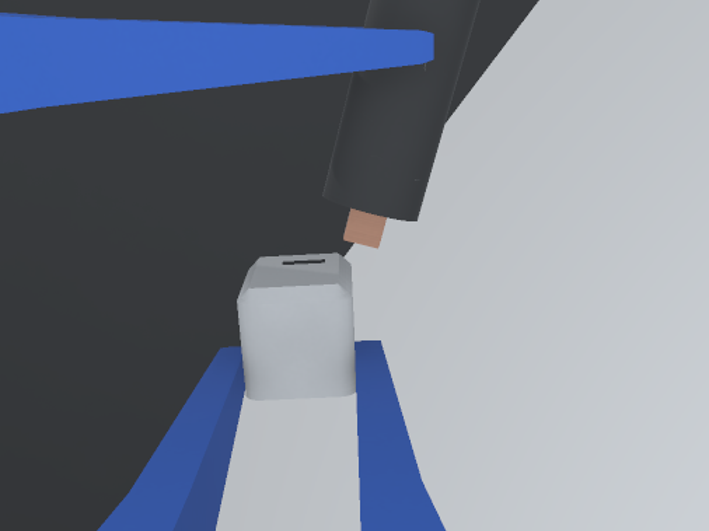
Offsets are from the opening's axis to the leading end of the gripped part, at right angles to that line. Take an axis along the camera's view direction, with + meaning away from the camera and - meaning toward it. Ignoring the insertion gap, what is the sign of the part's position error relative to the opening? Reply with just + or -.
+
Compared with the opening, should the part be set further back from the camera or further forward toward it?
Further forward
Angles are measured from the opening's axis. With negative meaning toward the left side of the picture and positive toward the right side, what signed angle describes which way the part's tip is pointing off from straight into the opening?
-17°
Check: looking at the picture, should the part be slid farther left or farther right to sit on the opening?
Farther left
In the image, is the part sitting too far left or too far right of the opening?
Right
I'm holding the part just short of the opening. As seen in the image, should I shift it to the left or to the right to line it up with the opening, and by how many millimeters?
To the left, 8.8 mm
